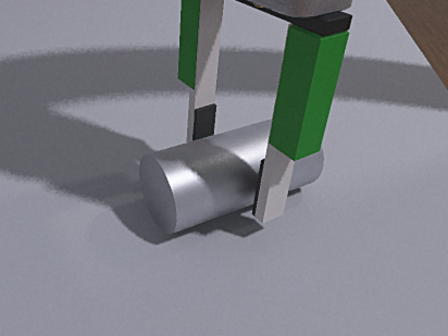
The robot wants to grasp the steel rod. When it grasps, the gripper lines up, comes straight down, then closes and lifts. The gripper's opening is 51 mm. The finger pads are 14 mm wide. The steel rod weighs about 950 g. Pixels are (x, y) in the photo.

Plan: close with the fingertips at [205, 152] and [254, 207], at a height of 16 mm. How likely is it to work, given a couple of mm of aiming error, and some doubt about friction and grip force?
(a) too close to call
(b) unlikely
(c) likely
c
